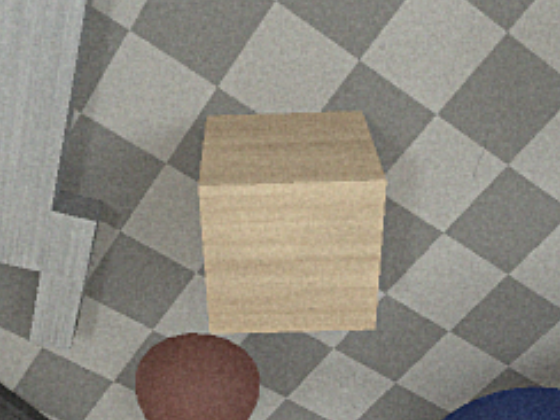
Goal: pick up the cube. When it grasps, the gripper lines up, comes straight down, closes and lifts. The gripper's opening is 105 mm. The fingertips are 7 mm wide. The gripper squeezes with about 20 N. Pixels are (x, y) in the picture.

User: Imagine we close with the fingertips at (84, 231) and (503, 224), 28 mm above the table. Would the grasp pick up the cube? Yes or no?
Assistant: Yes
